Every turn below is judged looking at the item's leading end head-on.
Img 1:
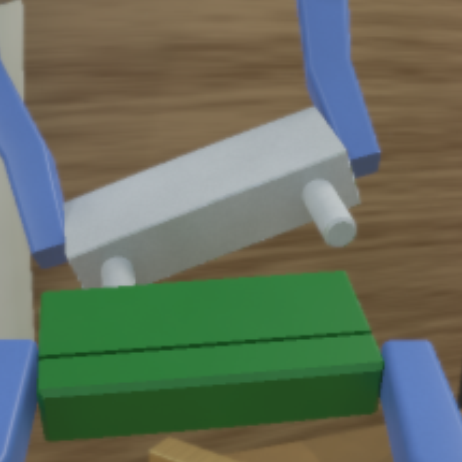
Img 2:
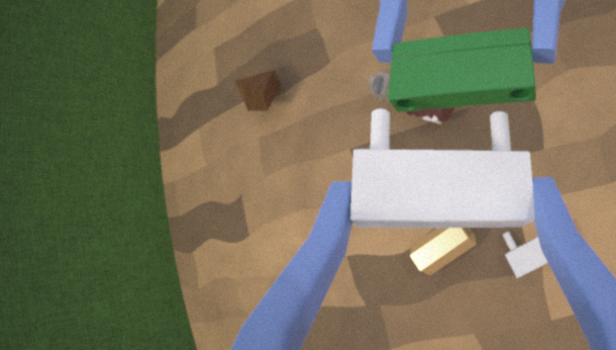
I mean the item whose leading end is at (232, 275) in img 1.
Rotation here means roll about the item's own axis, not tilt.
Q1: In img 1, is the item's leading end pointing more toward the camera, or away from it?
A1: Toward

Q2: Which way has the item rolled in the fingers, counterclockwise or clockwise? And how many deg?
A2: 5.6 deg counterclockwise
